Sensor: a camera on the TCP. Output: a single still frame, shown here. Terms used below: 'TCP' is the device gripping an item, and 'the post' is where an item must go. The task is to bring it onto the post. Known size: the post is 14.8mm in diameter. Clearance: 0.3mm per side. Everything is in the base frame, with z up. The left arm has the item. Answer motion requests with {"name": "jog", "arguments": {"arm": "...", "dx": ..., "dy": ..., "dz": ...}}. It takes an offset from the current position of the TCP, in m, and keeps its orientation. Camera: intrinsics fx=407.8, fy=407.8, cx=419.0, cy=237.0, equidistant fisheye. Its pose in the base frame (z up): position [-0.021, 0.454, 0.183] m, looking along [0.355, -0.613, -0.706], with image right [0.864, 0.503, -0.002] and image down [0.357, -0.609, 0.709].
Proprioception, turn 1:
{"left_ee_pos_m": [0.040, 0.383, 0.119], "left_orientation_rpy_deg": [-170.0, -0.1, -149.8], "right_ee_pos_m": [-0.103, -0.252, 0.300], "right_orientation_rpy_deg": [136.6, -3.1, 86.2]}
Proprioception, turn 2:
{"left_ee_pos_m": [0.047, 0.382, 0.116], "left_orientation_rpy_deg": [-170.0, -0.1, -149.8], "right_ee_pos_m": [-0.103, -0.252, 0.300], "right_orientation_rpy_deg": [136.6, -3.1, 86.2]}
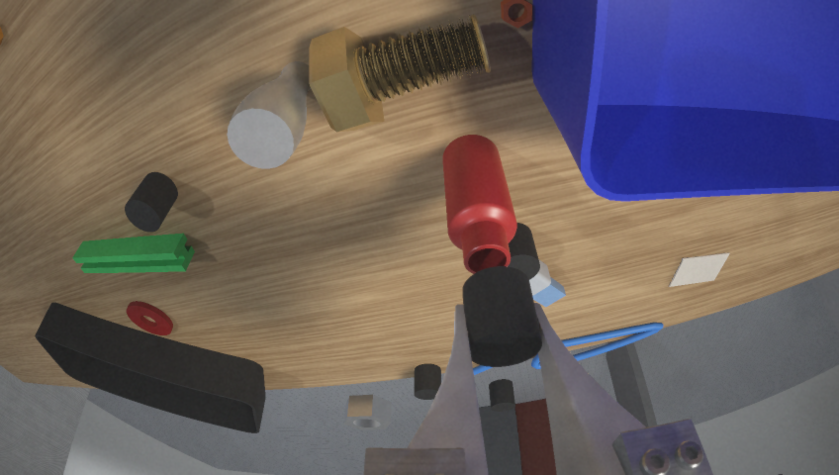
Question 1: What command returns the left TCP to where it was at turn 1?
{"name": "jog", "arguments": {"arm": "left", "dx": -0.007, "dy": 0.001, "dz": 0.003}}
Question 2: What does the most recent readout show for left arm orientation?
[-170.0, -0.1, -149.8]
